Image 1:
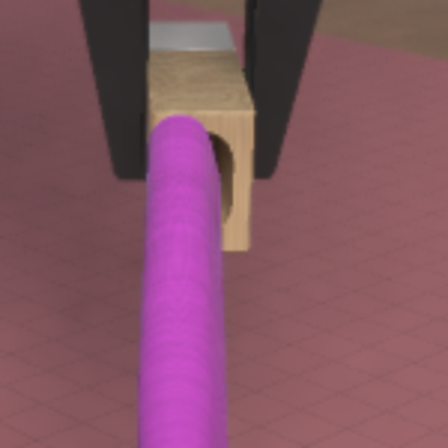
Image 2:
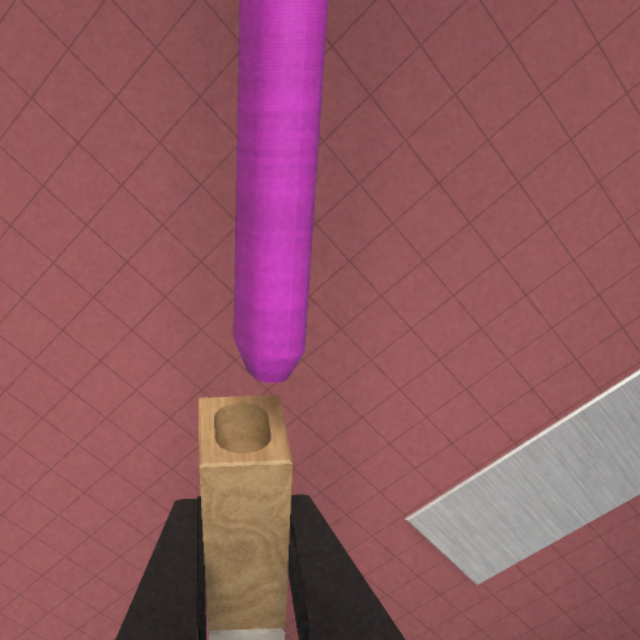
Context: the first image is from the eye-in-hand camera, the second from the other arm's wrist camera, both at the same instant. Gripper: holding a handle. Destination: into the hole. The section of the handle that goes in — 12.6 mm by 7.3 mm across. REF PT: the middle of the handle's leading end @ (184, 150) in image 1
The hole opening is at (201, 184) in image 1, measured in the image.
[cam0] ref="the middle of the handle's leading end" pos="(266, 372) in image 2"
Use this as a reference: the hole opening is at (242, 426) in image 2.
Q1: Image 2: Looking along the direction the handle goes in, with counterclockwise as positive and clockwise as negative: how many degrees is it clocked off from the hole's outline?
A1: 16°
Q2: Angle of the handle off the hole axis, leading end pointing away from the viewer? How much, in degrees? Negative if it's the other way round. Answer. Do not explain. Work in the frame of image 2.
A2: -10
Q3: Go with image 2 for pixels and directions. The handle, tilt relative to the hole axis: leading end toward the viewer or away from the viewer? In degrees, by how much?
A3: Toward, 10°
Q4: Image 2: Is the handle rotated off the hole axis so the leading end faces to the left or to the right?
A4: Left
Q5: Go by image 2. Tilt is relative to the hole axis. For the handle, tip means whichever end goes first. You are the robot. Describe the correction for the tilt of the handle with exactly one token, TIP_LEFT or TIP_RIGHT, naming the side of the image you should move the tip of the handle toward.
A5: TIP_RIGHT
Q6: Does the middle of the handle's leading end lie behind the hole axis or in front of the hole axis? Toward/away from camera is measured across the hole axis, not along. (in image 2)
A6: In front
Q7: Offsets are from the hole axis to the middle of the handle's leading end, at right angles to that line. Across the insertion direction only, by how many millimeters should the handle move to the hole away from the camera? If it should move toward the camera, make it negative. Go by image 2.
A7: +7.9 mm
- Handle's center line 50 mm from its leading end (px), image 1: (183, 372)
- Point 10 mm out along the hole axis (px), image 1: (205, 207)
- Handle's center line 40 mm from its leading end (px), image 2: (282, 12)
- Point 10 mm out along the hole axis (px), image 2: (241, 369)
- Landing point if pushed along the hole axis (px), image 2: (265, 457)
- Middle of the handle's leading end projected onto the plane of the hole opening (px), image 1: (180, 120)
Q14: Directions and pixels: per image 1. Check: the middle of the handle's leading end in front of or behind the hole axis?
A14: In front
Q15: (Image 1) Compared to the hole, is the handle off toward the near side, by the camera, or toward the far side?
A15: Toward the near side, 8.6 mm.
